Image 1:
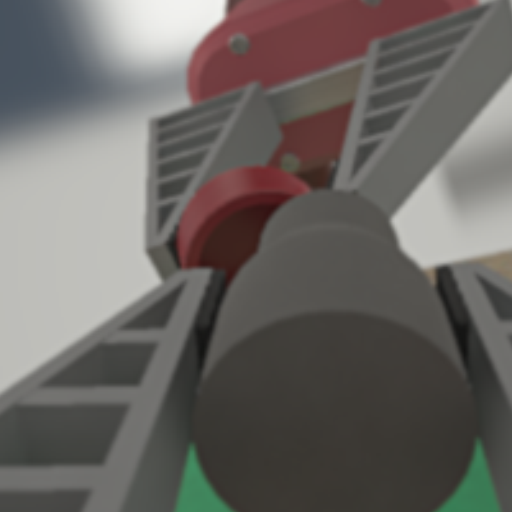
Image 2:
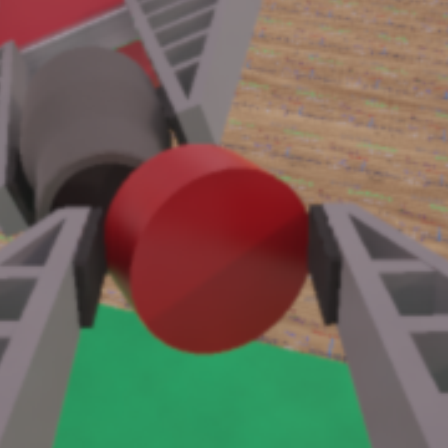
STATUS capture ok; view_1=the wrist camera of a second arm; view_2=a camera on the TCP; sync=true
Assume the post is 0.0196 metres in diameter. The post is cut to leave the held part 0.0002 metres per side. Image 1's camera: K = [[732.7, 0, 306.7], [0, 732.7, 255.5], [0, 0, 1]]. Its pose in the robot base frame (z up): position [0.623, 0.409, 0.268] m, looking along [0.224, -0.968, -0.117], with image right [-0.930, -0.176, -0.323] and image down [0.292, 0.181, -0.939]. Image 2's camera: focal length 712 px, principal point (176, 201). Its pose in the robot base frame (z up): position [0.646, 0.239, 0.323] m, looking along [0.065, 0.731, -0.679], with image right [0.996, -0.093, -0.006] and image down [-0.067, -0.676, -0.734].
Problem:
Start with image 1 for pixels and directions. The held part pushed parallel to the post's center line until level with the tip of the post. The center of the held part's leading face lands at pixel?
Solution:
(262, 281)
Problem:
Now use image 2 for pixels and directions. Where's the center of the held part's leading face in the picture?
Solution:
(189, 231)
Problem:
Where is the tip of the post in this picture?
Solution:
(108, 216)
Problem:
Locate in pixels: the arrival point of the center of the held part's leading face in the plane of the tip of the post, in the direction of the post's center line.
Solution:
(182, 212)
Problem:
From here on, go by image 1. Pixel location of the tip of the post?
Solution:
(329, 255)
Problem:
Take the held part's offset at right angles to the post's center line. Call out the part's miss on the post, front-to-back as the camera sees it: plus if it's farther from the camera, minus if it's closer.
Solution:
+4.9 mm
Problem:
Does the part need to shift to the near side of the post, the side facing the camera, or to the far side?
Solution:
near
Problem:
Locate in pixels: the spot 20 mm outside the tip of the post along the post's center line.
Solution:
(328, 207)
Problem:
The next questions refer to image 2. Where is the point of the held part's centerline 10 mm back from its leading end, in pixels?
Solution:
(221, 260)
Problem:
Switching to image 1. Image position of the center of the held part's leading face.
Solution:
(265, 266)
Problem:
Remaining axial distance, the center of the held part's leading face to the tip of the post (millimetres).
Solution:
5.4 mm
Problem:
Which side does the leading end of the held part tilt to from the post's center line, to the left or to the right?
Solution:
right
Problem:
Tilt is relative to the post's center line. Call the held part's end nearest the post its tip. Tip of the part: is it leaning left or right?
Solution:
Right.
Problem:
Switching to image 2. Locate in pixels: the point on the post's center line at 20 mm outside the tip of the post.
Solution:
(122, 300)
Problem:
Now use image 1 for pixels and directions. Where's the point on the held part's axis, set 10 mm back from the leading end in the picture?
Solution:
(254, 240)
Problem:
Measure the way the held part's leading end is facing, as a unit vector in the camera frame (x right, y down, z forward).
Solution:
[0.23, 0.41, -0.88]
